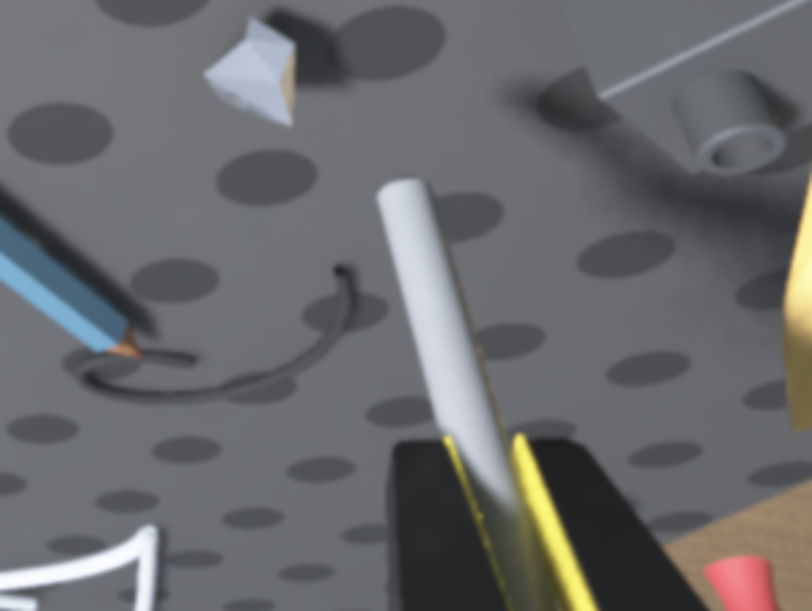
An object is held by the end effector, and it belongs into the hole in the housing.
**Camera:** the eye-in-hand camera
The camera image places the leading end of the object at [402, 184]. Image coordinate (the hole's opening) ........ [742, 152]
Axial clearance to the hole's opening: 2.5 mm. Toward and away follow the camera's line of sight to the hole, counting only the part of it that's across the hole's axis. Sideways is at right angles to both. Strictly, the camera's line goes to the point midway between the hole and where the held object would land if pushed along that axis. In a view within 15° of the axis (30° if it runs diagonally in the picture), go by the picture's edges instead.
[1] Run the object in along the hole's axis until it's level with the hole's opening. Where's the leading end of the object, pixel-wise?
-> [398, 168]
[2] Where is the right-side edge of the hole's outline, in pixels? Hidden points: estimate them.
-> [773, 144]
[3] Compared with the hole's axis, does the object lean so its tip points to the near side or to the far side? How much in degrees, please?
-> 5 degrees to the near side
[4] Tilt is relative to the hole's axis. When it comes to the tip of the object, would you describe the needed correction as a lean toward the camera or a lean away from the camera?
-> Away
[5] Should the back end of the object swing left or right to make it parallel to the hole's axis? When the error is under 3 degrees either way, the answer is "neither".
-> neither
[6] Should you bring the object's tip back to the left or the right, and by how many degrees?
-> The right, 2°
